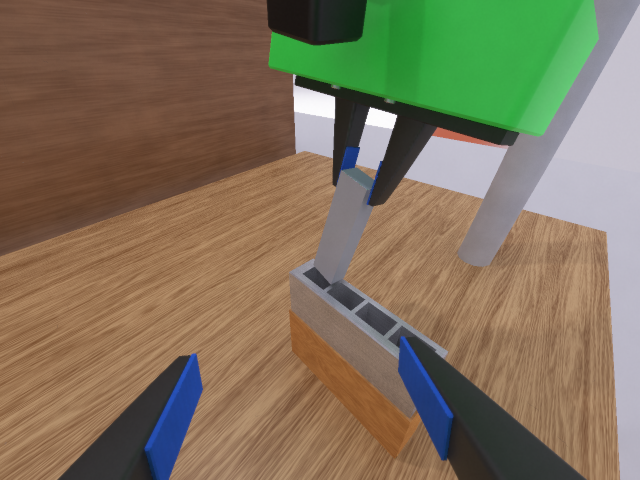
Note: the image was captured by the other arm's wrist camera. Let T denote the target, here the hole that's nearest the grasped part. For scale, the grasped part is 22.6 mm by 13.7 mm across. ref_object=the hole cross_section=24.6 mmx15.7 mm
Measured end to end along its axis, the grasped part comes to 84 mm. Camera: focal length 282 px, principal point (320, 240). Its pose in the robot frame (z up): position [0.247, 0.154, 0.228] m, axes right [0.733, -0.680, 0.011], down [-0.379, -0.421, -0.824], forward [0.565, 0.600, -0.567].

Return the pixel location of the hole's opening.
(319, 276)

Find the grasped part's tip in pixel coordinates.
(328, 271)

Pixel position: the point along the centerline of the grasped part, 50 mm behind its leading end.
(345, 222)

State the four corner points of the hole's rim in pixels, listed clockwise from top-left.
(302, 273), (316, 265), (337, 280), (323, 289)

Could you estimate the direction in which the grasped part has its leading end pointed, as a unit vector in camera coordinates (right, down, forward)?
[-0.22, 0.74, 0.64]

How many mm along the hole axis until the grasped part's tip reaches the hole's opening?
4.3 mm

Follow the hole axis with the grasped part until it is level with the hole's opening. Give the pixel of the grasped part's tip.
(328, 275)

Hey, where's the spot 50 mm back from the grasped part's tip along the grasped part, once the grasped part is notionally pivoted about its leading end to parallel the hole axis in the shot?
(330, 216)

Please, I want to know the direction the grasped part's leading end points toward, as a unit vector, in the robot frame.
[-0.08, 0.22, -0.97]

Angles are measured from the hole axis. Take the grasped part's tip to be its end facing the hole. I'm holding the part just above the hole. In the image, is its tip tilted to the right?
No

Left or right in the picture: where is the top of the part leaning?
Right

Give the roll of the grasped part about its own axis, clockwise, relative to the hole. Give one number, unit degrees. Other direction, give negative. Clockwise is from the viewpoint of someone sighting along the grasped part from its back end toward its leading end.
4

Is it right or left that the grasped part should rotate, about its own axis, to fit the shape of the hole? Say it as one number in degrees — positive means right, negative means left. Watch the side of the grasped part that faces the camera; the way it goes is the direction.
4

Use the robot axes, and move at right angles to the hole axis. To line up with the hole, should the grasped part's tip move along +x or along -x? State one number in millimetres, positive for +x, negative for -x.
-5.9

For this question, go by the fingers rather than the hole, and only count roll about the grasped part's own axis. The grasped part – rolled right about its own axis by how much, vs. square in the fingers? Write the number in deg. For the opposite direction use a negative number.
-4

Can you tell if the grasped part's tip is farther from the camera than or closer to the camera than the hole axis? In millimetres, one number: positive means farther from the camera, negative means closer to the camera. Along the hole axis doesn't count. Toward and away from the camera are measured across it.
1.8

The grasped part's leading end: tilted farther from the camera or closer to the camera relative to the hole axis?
Farther

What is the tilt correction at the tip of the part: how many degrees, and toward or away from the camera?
6° toward the camera

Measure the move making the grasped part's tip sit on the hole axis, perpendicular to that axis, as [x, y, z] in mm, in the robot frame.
[-5.9, 3.4, 0.0]

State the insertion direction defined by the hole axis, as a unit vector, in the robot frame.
[0.00, 0.00, -1.00]
